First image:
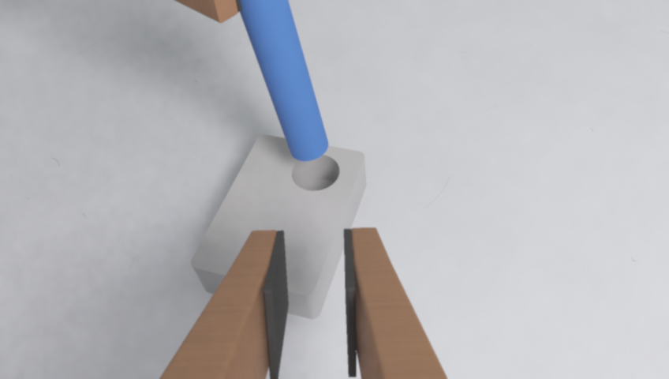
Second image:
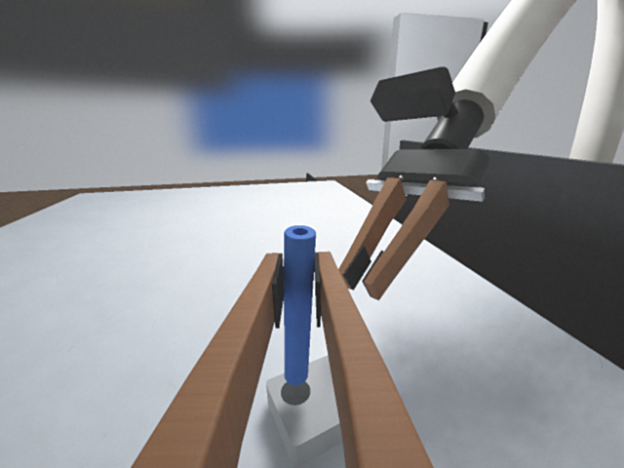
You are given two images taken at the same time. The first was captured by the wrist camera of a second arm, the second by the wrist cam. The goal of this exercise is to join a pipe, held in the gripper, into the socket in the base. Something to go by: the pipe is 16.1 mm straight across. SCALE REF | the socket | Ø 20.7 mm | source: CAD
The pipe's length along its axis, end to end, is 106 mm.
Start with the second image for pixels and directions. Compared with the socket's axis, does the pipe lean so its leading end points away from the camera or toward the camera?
away

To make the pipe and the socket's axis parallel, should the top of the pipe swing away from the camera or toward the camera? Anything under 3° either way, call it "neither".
away

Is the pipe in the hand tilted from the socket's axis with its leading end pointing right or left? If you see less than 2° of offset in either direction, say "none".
left

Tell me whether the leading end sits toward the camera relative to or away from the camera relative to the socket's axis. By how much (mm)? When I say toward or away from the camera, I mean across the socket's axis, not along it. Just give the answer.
0 mm

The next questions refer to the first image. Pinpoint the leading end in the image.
(309, 146)

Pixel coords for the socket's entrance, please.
(315, 172)

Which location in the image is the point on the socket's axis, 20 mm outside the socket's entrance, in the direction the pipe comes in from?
(310, 139)

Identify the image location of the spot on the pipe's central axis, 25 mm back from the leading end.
(294, 99)

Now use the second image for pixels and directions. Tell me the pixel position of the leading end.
(296, 374)

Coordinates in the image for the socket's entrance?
(295, 391)

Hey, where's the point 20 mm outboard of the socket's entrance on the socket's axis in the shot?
(294, 369)

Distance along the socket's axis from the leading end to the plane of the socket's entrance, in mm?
16 mm

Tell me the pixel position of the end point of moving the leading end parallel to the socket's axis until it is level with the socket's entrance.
(296, 391)

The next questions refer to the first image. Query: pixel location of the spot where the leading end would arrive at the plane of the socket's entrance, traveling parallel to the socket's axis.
(313, 172)

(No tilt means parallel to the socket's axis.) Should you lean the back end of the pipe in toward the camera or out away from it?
toward
